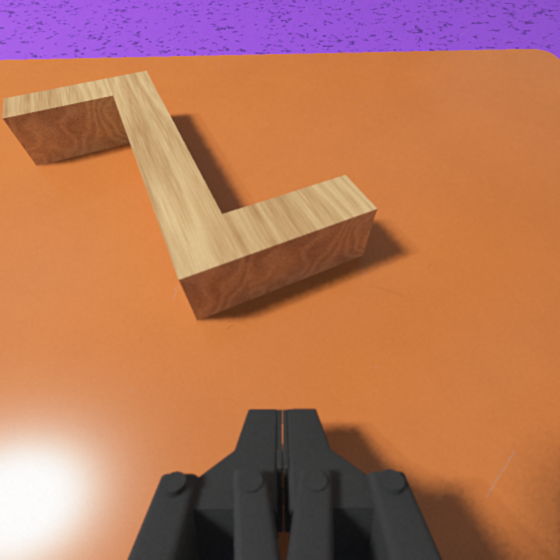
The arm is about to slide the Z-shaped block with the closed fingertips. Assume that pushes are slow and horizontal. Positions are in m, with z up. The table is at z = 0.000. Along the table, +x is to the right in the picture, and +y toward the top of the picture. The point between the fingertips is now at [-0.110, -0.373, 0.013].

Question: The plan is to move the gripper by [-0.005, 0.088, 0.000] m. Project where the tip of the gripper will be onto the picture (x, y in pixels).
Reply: [269, 216]

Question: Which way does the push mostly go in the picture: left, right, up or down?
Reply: up

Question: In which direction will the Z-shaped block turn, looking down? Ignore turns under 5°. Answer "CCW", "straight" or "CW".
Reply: CCW

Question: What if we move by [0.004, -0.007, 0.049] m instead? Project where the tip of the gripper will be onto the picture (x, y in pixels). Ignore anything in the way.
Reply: [308, 427]

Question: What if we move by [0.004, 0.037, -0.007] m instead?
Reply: [294, 331]
